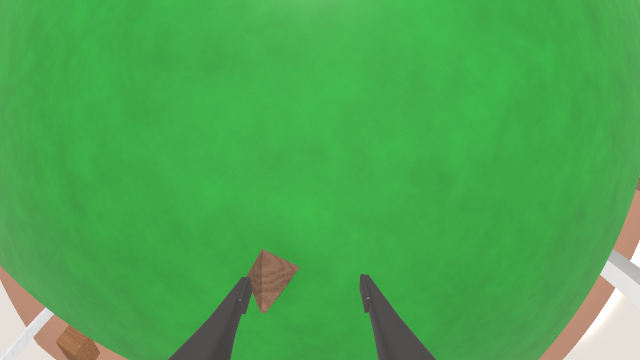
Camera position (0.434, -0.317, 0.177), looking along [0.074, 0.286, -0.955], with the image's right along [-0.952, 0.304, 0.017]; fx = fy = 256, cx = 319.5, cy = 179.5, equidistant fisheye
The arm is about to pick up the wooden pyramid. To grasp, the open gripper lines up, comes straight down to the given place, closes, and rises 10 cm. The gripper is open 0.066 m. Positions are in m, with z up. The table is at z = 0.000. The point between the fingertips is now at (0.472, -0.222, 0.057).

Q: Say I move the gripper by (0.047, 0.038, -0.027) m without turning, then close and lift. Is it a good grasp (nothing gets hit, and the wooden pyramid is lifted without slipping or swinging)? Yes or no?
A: No

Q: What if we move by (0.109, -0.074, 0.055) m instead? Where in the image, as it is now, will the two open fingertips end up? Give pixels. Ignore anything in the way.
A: (37, 255) and (97, 273)

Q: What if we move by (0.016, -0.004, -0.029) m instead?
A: (238, 258) and (330, 257)
